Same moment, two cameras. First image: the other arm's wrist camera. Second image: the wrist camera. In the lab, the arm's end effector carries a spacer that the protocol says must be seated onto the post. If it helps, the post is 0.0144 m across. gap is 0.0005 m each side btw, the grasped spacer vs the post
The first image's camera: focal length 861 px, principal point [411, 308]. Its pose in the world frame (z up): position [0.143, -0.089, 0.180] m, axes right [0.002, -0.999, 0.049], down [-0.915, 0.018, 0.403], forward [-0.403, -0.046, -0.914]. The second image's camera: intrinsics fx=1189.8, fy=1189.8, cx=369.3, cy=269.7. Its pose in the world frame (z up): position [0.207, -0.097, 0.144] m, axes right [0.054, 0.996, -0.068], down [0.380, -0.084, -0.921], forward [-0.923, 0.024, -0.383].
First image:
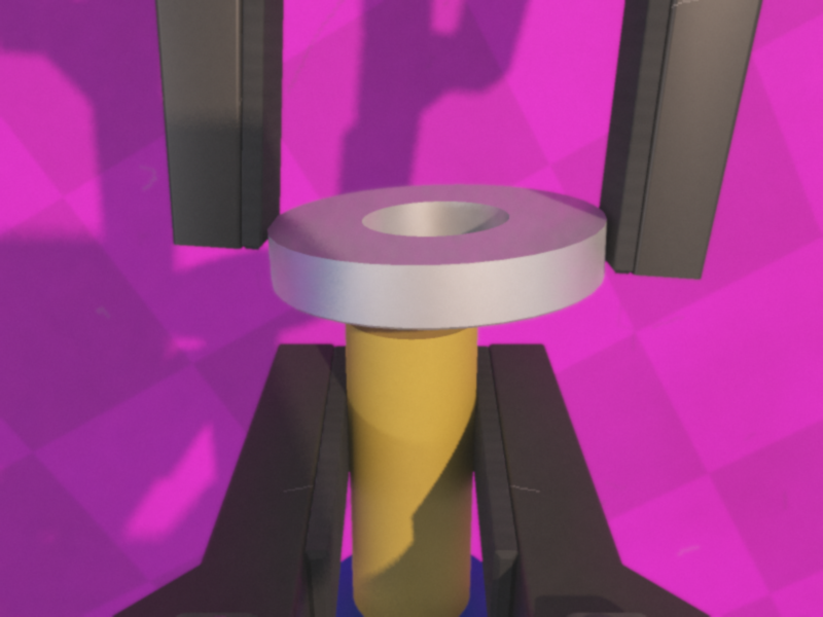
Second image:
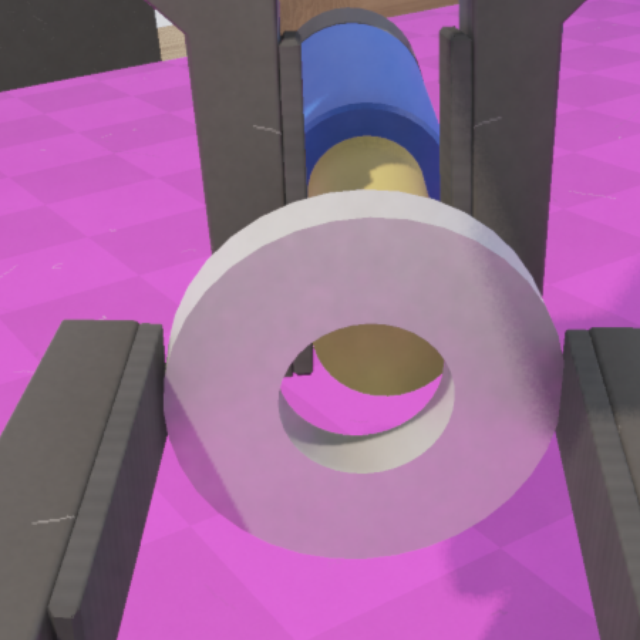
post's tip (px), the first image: [411, 312]
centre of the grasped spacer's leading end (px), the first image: [437, 272]
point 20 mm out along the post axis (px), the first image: [411, 125]
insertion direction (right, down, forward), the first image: [0.00, 0.93, 0.37]
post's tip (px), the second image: [387, 330]
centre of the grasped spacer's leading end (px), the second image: [360, 365]
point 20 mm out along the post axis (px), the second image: [405, 445]
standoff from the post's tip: 4.1 mm
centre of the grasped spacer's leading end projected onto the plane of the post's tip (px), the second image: [358, 344]
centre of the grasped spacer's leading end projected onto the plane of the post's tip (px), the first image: [436, 307]
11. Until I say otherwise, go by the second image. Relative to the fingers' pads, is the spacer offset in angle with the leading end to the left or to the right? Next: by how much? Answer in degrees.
left, 6 degrees
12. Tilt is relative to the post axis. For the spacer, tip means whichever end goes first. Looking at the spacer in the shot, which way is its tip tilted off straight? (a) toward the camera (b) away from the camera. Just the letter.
a
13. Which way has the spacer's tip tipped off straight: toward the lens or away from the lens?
Toward the lens, by 3°.
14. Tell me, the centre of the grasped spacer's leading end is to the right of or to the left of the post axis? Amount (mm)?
left, 2.9 mm
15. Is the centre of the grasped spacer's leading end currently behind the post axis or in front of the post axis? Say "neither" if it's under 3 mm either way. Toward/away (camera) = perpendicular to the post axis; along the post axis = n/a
neither
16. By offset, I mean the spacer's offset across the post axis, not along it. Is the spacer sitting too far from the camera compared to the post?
Yes
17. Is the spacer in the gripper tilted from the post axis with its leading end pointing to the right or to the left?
left
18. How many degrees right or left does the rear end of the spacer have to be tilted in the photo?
2° left.
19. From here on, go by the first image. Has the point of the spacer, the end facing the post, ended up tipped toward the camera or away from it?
Toward the camera
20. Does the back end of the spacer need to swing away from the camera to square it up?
No
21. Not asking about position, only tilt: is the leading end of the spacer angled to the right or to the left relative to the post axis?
right
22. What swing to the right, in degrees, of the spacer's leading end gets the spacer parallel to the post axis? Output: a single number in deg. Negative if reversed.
-2
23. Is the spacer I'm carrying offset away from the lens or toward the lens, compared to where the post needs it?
It's offset away from the lens.
